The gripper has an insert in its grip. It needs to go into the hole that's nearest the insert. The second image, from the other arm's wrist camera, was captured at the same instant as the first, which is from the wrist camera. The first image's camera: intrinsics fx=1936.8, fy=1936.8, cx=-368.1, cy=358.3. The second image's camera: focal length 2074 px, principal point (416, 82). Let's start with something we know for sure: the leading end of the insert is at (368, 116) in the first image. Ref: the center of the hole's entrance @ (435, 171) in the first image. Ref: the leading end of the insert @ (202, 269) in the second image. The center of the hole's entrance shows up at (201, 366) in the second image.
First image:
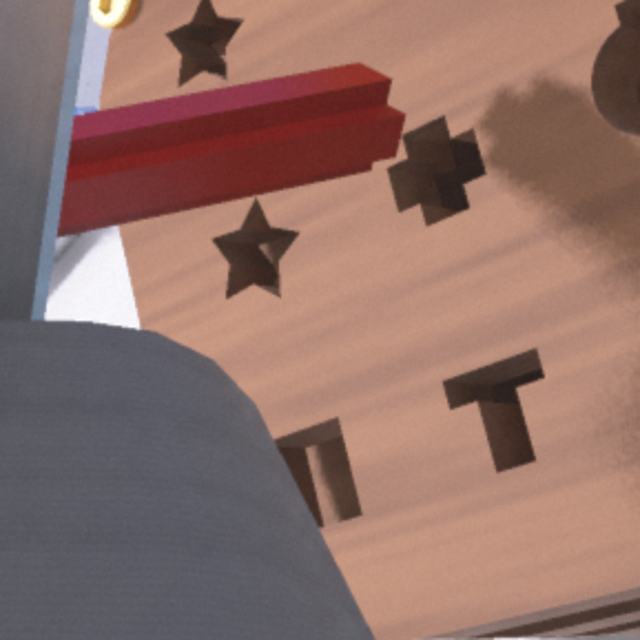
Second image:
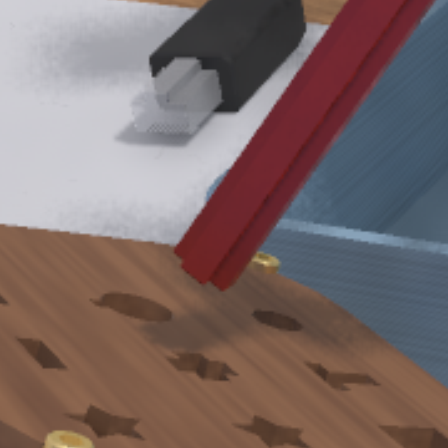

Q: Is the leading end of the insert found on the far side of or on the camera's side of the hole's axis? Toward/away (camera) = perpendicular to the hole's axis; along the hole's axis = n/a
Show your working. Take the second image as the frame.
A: The second image: tip at (202, 269), hole at (201, 366)
The first image: tip at (368, 116), hole at (435, 171)
Let g be the gap along the axis, d the offset away from the second image's camera, and s the offset to the right in the second image
s ≈ -2.9 mm
In the second image it looks 10.2 mm out along the axis: 0.95 g + 0.31 d = 10.2
In the first image it looks 5.4 mm out along the axis: 0.57 g - 0.82 d - 0.02 s = 5.4
Solving: g = 10.5 mm, d = 0.8 mm
Answer: far side
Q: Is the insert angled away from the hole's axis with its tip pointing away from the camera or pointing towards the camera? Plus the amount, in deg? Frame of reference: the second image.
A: 9° away
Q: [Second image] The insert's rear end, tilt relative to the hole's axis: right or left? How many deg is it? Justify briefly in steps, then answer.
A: Tip at (202, 269)
30 mm back along its center line: (351, 56)
If it were straight, that would be at (277, 12)
The difference has a component of 83.8 px right
At about 9.3 px/mm, that's 83.8 / 9.3 = 9.0 mm
Its rear end leans asin(9.0 / 30) = 17° that way, so its tip points left
Answer: 17° right
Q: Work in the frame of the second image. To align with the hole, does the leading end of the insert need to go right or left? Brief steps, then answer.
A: Tip at (202, 269), hole at (201, 366)
Gap along the axis ≈ 10.5 mm
Pushed straight in, it lands at (177, 357)
Its miss has a component of 26.3 px left
Scale that way ≈ 8.99 px/mm
Offset = 26.3 / 8.99 = 2.9 mm
Answer: right
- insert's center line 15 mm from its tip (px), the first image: (202, 149)
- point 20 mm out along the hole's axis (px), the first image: (266, 138)
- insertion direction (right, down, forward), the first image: [0.83, 0.06, 0.56]
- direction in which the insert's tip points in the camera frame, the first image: [0.91, -0.20, 0.36]
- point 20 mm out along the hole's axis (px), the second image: (250, 198)
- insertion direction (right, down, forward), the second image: [-0.29, 0.95, 0.16]
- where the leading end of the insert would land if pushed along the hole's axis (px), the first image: (453, 134)
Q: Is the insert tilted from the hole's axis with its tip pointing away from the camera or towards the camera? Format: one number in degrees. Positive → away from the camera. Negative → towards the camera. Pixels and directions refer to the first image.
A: -8
